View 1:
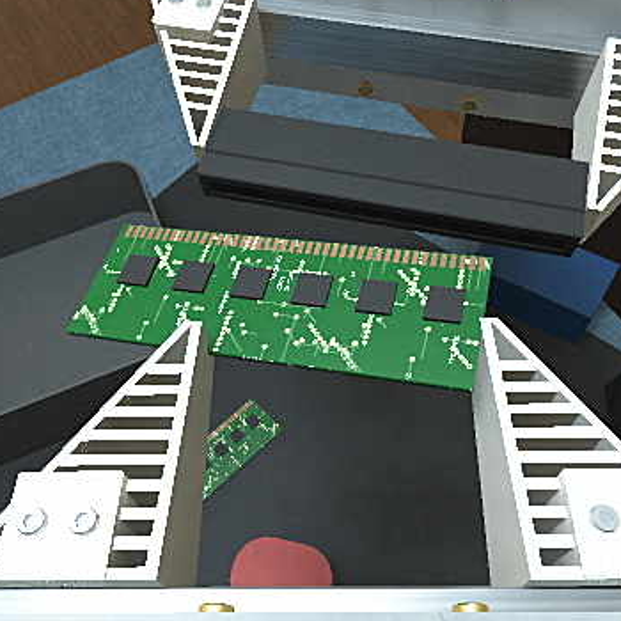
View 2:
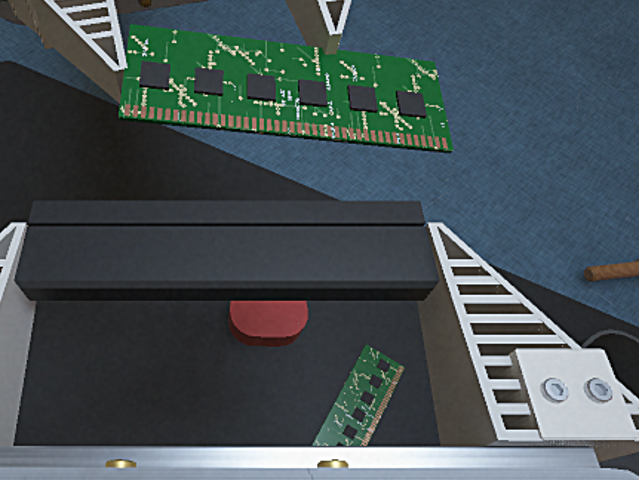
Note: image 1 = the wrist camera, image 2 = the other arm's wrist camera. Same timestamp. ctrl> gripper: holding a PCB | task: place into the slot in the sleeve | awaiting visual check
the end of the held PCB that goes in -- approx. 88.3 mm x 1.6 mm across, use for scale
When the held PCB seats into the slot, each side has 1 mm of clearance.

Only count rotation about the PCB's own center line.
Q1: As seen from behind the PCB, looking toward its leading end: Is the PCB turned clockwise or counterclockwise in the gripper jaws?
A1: counterclockwise
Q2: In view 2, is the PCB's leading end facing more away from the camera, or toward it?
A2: toward
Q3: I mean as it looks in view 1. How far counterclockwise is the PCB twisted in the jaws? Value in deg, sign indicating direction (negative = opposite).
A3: 7
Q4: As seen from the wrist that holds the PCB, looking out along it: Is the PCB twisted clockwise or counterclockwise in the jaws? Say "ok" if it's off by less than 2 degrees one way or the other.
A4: counterclockwise
